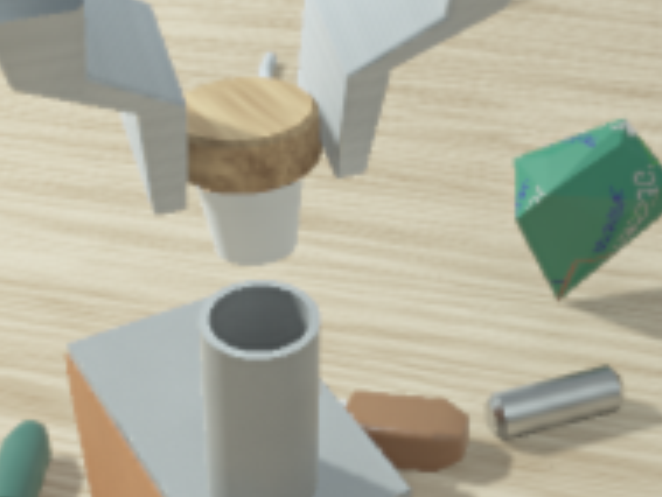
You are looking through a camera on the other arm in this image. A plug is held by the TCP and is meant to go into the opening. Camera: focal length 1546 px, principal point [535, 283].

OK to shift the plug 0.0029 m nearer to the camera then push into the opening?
No. That move goes the wrong way. Swing the plug's rear end 4° to the right and 7° nearer to the camera, pivoting on its leading end. Move the plug 0.0029 m further from the camera. Then slide it straight in.
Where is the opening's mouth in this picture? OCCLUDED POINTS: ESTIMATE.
[259, 318]
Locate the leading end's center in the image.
[256, 244]
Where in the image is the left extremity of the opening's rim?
[208, 319]
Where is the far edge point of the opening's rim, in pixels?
[259, 285]
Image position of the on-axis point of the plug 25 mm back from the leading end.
[242, 113]
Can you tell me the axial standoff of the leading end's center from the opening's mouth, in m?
0.0193 m
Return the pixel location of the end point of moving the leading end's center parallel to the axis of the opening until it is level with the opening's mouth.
[258, 328]
